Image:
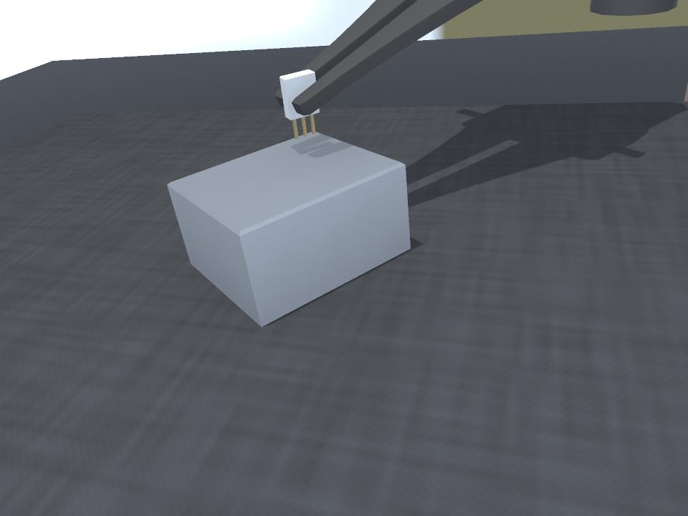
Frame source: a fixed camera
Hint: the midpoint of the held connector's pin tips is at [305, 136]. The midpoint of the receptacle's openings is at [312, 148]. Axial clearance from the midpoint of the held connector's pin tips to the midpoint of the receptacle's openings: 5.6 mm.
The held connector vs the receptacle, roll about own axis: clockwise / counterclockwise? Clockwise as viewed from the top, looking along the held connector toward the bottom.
clockwise
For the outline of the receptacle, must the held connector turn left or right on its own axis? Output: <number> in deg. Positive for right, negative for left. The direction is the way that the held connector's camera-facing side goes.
8
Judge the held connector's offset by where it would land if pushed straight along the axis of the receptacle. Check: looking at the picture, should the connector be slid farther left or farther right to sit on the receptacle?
Farther right
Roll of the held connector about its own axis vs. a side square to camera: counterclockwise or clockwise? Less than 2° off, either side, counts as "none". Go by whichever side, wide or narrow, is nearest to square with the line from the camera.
counterclockwise
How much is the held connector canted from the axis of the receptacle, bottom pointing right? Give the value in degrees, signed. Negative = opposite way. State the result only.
-1
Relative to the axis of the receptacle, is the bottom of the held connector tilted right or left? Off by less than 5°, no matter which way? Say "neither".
neither
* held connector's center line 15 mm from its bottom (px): [300, 95]
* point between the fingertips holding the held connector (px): [289, 105]
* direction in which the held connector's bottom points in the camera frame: [0.09, 0.82, 0.56]
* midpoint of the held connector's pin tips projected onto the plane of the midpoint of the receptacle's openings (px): [307, 150]
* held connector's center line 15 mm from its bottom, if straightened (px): [299, 95]
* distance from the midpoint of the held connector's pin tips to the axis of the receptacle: 2.3 mm
